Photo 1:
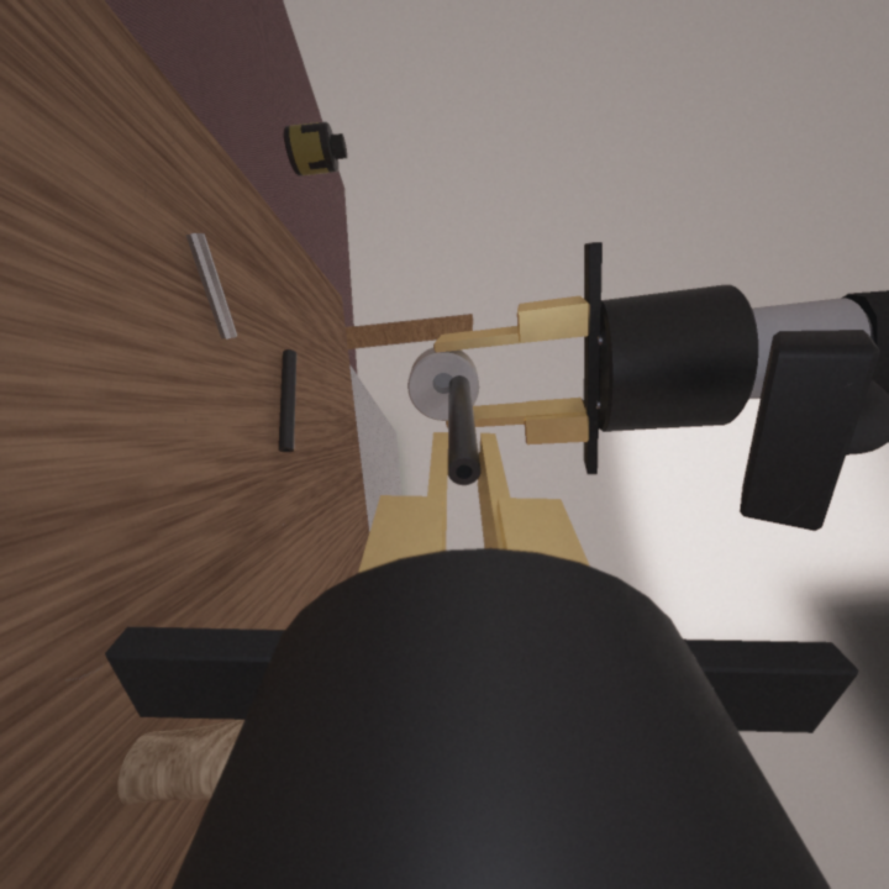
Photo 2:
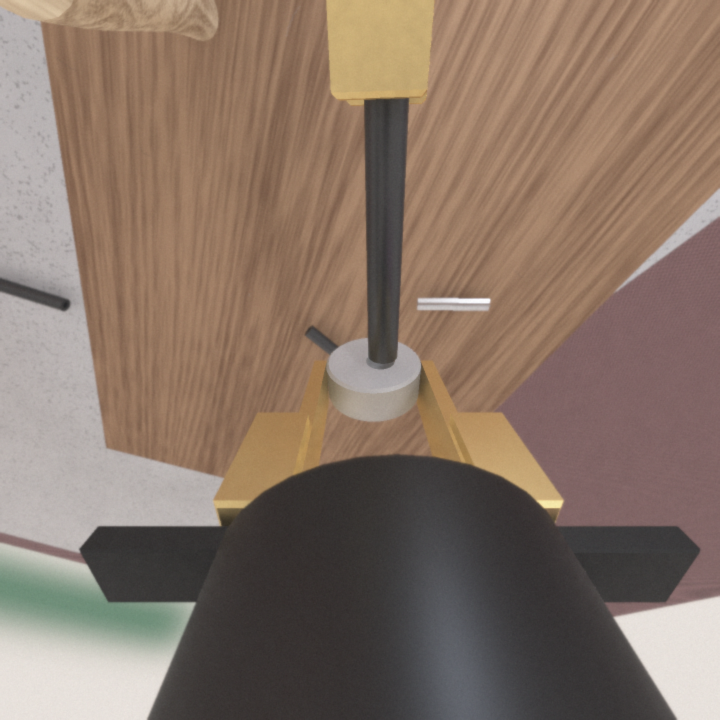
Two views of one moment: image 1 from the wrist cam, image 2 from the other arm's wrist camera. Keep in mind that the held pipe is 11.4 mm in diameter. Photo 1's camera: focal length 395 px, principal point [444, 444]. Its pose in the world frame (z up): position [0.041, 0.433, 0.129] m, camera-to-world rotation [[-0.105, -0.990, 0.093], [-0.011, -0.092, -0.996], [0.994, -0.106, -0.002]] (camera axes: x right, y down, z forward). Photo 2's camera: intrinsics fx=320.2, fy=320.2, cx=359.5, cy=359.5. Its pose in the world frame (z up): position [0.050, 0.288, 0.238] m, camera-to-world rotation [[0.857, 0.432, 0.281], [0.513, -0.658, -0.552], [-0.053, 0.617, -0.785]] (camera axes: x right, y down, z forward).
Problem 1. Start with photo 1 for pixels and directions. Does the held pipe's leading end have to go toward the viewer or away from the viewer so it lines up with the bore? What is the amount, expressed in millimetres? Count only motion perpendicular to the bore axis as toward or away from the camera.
1.6 mm away
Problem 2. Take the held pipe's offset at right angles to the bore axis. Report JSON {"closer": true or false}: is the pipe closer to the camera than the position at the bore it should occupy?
{"closer": true}
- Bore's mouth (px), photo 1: [443, 383]
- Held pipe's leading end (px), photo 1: [459, 385]
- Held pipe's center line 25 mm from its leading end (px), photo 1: [460, 403]
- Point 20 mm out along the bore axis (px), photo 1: [442, 396]
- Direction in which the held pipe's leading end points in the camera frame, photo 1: [0.01, -0.46, 0.89]
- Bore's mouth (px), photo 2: [380, 360]
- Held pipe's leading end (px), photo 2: [382, 355]
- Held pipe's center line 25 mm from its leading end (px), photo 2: [383, 294]
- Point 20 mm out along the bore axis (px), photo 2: [380, 318]
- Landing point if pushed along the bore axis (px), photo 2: [382, 373]
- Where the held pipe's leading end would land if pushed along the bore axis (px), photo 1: [459, 380]
